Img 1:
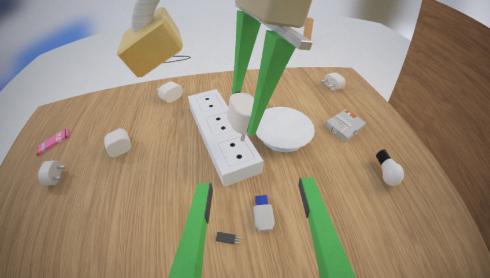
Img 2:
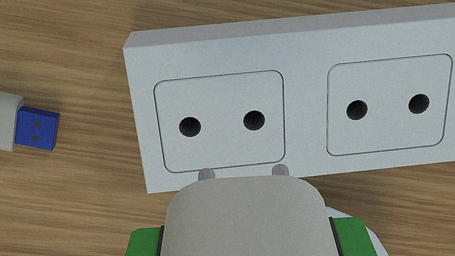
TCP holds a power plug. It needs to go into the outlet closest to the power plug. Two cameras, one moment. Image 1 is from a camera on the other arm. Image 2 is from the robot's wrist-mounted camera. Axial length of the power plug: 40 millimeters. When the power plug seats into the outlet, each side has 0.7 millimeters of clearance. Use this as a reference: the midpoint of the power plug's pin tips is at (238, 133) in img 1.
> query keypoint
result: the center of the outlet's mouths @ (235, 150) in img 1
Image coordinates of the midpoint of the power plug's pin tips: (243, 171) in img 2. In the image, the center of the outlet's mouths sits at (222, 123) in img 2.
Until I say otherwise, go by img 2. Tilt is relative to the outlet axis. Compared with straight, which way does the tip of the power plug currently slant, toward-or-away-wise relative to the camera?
Toward the camera
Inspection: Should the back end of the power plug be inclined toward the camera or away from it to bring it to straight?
The back end should be inclined 8.6° toward the camera.
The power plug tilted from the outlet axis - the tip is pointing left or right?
right
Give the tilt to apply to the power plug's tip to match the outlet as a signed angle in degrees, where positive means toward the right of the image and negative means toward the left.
-5.7°
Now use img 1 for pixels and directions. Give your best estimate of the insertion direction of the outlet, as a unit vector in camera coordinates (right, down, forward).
[-0.01, 0.72, 0.70]
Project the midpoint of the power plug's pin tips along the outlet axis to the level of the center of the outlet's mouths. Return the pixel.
(239, 146)
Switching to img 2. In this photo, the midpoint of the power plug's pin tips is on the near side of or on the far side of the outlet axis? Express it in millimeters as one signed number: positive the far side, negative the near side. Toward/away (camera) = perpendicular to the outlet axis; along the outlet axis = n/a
+6
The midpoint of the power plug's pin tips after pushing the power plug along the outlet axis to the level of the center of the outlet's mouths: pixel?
(235, 138)
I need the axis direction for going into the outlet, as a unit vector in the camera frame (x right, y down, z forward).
[-0.08, -0.40, 0.91]
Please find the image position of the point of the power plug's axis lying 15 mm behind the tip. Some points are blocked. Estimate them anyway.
(245, 211)
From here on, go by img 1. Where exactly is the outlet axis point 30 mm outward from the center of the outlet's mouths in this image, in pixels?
(235, 130)
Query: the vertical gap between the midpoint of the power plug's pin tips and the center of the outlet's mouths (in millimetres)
20 mm
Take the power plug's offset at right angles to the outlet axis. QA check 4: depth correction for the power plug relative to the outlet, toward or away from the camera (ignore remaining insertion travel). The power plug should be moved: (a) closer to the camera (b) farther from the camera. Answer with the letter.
a
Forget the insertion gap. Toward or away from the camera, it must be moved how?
Toward the camera
